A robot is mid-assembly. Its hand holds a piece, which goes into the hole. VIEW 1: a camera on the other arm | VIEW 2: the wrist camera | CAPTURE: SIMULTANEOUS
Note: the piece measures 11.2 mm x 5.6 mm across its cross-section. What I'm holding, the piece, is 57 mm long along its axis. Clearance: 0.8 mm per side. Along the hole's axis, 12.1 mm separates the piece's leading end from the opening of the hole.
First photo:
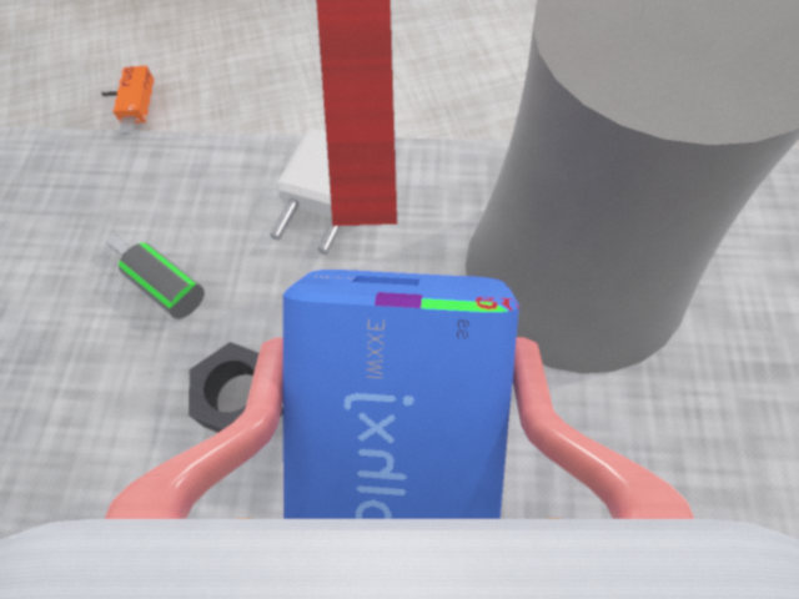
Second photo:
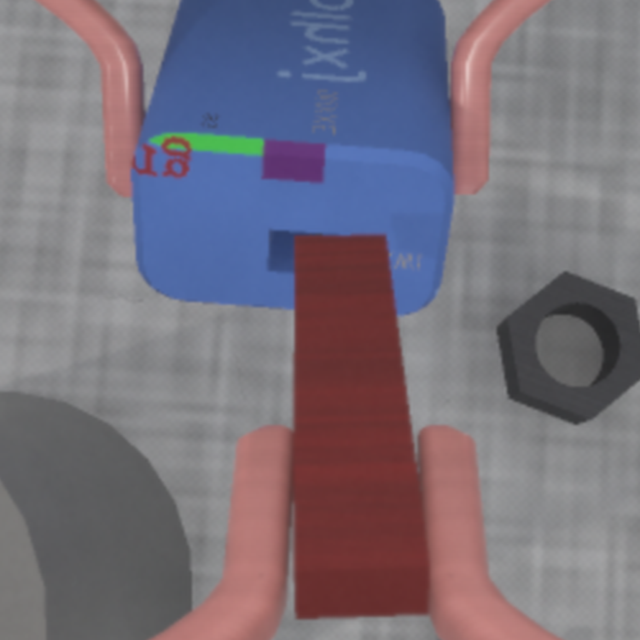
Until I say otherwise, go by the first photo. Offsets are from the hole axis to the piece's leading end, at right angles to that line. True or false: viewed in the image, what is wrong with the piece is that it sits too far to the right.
False

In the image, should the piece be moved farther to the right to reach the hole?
Yes

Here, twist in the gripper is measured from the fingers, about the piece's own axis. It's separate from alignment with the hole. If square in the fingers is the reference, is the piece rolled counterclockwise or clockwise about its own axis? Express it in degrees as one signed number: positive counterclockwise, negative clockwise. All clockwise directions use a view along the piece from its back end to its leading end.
0

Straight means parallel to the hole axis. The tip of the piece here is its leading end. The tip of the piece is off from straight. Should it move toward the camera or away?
toward

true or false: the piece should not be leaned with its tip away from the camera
true

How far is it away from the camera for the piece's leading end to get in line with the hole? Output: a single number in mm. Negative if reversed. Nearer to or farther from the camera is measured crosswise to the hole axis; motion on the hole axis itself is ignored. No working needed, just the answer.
9.3

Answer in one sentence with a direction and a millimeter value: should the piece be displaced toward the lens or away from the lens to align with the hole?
It should be displaced 9.3 mm away from the lens.

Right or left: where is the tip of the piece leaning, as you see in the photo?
right

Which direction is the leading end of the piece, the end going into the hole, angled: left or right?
right

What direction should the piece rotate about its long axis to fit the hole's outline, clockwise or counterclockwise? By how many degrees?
Clockwise, 4 degrees
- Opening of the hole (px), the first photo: [386, 280]
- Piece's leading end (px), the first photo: [365, 221]
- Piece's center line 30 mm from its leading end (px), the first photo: [356, 35]
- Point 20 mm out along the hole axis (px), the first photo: [390, 176]
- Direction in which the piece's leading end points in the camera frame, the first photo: [0.03, 0.93, 0.36]
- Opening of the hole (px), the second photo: [315, 254]
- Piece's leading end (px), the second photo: [340, 255]
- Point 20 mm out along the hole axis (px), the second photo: [306, 354]
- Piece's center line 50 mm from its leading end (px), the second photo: [358, 536]
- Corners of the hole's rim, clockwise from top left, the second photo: [269, 229], [364, 236], [360, 278], [267, 271]
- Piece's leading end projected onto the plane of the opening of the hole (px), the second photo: [344, 197]
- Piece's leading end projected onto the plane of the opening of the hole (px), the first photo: [363, 288]

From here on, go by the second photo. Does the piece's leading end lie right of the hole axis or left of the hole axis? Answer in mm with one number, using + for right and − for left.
3.2

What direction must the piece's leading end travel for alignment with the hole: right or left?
Left

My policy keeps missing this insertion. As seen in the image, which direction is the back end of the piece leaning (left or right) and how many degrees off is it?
Right, 3 degrees

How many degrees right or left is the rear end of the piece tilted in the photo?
3° right.
